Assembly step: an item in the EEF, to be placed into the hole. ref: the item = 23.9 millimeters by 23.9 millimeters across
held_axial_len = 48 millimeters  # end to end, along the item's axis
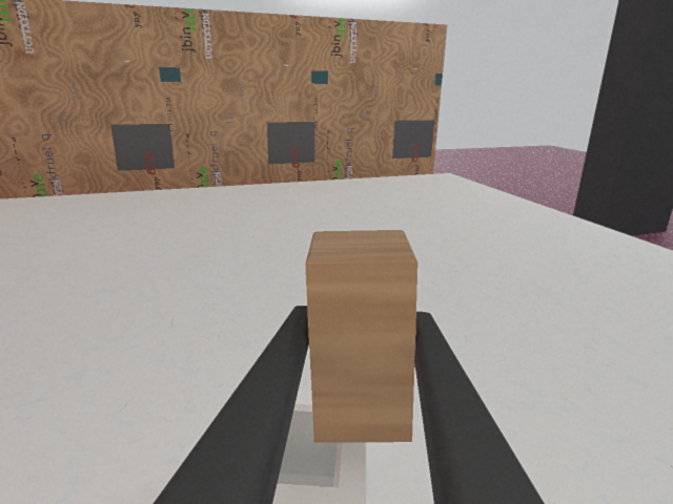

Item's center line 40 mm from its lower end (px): [360, 274]
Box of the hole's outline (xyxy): [227, 404, 340, 482]
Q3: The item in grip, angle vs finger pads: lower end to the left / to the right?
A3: Right
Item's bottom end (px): [361, 413]
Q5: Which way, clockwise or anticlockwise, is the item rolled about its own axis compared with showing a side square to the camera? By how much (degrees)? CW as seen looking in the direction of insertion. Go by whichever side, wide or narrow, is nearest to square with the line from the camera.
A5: Anticlockwise, 1.3°
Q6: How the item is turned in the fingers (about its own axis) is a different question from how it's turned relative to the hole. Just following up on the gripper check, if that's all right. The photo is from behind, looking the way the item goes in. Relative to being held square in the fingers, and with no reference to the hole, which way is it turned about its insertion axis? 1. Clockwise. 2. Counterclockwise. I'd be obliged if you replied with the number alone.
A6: 2
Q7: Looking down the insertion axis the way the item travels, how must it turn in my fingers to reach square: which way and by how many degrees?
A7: Clockwise, 2.9 degrees
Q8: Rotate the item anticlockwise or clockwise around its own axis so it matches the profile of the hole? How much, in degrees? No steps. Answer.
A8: Clockwise, 2.9°
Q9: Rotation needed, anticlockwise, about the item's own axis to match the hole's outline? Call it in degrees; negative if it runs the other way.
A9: -2.9
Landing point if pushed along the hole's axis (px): [360, 443]
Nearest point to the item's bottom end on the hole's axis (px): [288, 409]
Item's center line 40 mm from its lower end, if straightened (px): [368, 277]
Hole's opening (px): [289, 439]
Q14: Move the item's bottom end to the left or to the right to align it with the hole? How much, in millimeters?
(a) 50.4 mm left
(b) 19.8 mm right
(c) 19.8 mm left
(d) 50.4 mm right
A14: c
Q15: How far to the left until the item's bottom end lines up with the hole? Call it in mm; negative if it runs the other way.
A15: 19.8
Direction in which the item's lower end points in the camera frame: [0.03, 0.95, 0.31]
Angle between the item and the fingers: 92.7°
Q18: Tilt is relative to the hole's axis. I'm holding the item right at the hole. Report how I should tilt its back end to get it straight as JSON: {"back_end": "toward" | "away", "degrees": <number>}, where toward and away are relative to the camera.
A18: {"back_end": "toward", "degrees": 3.0}
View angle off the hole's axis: 46.8°
